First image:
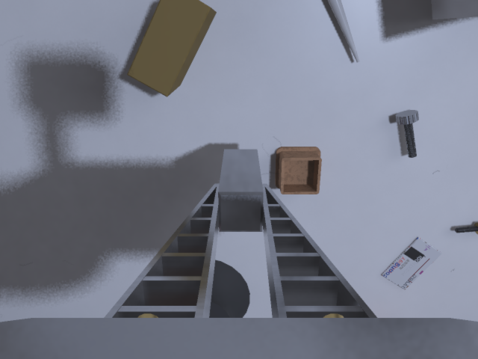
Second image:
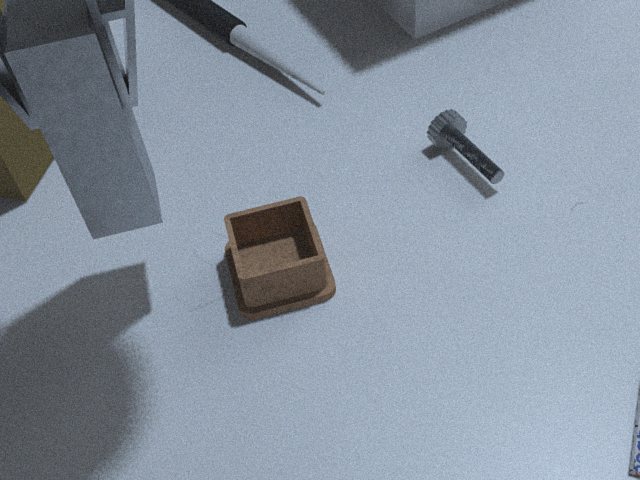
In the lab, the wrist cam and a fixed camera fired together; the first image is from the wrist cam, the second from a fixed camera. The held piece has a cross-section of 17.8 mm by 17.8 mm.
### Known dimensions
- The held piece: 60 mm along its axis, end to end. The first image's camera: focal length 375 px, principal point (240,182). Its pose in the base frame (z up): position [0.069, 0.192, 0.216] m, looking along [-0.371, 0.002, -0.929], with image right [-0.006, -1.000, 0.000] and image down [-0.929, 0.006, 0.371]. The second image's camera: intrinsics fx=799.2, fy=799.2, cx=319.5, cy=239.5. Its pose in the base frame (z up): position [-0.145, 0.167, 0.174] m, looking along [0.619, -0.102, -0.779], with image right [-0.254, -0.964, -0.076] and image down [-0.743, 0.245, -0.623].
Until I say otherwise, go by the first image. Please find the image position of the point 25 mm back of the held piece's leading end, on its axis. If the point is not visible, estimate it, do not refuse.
(240,181)

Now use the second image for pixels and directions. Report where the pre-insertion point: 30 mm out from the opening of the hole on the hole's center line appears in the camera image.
(257,156)

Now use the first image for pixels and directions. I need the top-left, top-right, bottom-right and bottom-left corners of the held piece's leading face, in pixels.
(226,150), (255,150), (255,177), (226,177)

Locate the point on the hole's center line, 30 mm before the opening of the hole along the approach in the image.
(309,197)

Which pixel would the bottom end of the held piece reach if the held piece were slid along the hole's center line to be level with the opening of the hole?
(240,157)

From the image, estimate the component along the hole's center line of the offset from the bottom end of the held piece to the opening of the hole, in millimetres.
11.6

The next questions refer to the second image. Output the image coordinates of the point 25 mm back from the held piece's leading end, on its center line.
(97,138)

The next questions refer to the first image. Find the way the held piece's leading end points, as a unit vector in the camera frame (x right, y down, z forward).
[0.00, -0.37, 0.93]

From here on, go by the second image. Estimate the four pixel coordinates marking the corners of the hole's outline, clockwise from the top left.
(229,218), (300,200), (318,255), (243,274)

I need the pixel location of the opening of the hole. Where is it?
(273,236)

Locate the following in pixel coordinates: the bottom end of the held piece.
(125,208)

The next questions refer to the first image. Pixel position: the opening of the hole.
(300,176)

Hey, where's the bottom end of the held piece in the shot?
(240,164)

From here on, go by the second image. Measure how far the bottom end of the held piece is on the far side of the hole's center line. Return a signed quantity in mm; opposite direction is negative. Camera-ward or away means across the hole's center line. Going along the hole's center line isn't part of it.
13.6

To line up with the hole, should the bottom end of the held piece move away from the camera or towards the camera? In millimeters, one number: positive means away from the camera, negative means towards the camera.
-13.6

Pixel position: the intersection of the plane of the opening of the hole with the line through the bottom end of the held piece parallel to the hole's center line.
(137,236)
